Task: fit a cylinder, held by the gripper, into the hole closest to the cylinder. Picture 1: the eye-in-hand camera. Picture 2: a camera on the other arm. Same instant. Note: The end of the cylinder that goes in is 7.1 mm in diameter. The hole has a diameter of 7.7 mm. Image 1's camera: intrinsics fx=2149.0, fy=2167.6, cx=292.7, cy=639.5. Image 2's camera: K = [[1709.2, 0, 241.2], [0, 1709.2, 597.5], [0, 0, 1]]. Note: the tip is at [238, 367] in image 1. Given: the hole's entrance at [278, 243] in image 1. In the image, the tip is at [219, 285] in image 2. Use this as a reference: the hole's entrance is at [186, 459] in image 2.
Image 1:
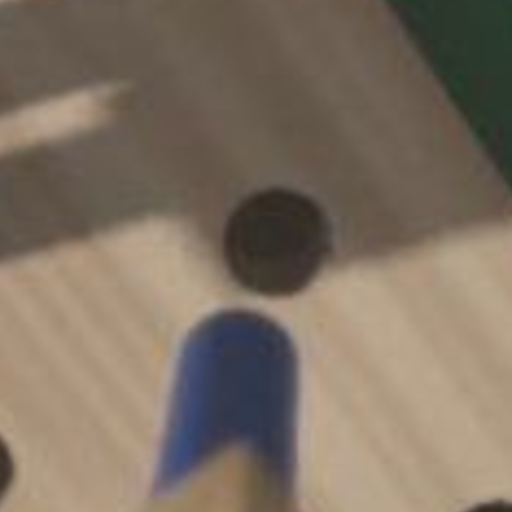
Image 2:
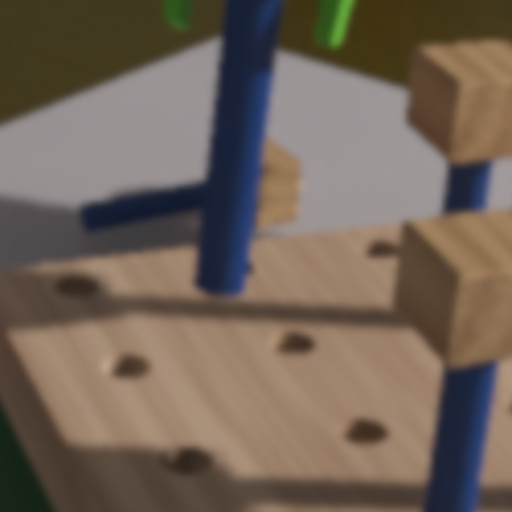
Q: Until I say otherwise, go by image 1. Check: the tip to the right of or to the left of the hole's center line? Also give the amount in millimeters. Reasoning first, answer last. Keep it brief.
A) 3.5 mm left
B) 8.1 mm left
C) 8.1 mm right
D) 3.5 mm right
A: Tip at [238, 367], hole at [278, 243]
Gap along the axis ≈ 28.0 mm
Pushed straight in, it lands at [227, 254]
Its miss has a component of 50.9 px left
Scale that way ≈ 14.4 px/mm
Offset = 50.9 / 14.4 = 3.5 mm
So: A

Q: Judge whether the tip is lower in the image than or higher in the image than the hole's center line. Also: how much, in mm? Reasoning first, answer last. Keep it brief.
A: Tip at [238, 367], hole at [278, 243]
Gap along the axis ≈ 28.0 mm
Pushed straight in, it lands at [227, 254]
Its miss has a component of 9.9 px toward the bottom of the picture
Scale that way ≈ 14.38 px/mm
Offset = 9.9 / 14.38 = 0.7 mm
So: lower, 0.7 mm
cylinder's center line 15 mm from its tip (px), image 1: [228, 457]
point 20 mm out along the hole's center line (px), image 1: [293, 318]
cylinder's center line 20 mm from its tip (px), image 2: [236, 142]
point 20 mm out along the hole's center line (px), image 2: [190, 336]
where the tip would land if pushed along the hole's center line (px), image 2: [210, 461]

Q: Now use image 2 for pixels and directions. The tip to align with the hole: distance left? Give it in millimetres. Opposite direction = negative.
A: 3.6

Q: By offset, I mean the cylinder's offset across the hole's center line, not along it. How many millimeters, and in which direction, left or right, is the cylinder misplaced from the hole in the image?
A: 3.6 mm, right

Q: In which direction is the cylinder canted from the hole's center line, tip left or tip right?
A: left
